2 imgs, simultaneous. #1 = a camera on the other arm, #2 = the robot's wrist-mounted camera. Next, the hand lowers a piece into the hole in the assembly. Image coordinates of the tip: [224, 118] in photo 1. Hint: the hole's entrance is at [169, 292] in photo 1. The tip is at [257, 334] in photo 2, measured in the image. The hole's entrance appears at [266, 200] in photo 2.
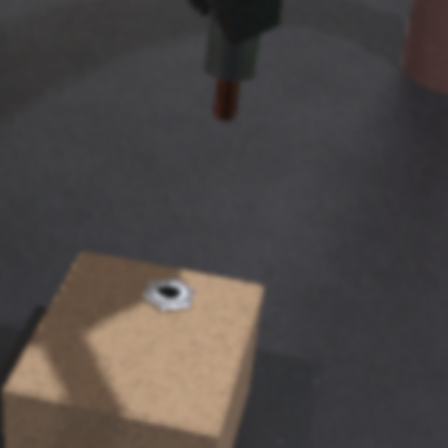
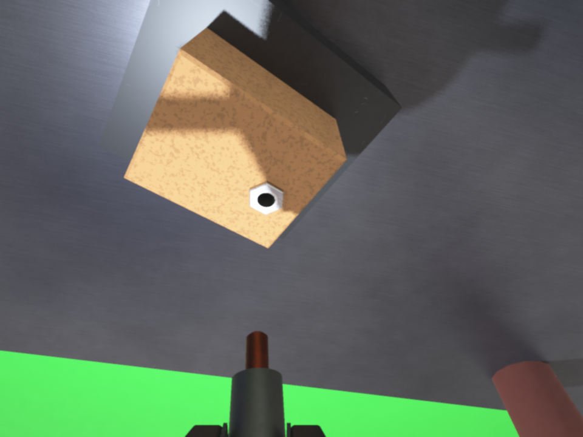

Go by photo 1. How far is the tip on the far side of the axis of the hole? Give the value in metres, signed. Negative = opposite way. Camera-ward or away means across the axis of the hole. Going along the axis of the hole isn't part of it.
0.0041
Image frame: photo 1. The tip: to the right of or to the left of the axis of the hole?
Right
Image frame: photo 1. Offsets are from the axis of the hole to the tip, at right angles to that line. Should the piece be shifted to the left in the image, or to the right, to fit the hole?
It should be shifted to the left.
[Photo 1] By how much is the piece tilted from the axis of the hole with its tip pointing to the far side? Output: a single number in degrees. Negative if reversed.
-5
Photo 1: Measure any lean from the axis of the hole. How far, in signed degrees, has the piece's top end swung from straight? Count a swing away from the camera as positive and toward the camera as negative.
+5°
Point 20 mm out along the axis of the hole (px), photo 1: [175, 222]
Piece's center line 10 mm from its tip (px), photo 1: [229, 76]
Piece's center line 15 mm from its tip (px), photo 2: [257, 397]
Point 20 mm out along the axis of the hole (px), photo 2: [262, 238]
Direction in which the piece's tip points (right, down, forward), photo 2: [-0.08, -0.66, 0.75]
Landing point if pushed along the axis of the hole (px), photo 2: [267, 221]
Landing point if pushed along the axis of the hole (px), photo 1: [205, 285]
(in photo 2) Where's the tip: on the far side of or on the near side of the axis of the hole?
Far side
